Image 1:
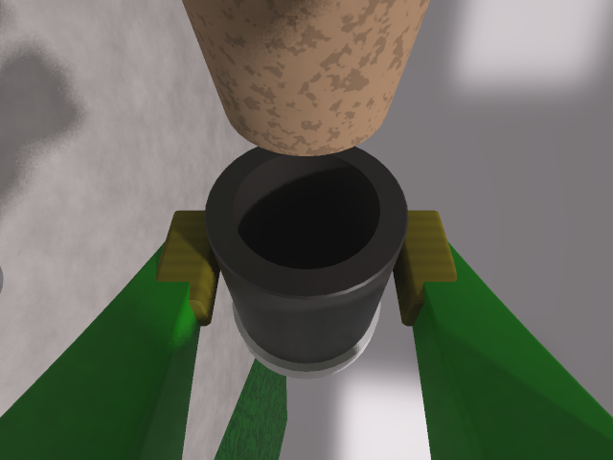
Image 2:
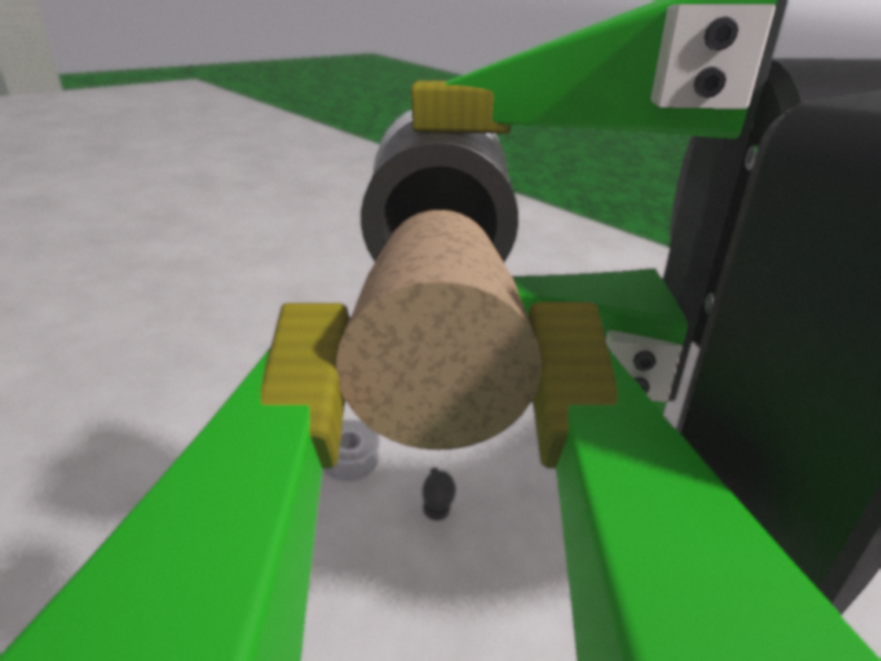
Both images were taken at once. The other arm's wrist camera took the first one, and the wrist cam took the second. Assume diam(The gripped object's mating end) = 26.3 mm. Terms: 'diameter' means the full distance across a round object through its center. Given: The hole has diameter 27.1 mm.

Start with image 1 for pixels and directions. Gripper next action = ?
It's lined up and straight, so guide it straight in.
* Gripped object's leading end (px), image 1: [306, 97]
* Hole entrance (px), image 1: [306, 204]
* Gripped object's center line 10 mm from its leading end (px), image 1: [306, 20]
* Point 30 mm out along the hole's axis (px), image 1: [306, 46]
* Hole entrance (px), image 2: [439, 224]
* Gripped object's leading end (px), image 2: [439, 264]
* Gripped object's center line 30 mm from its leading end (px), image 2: [439, 344]
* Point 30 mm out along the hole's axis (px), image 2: [438, 279]
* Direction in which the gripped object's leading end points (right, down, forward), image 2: [0.00, -0.51, 0.86]
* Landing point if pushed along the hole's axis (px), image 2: [439, 224]
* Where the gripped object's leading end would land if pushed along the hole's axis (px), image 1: [306, 204]
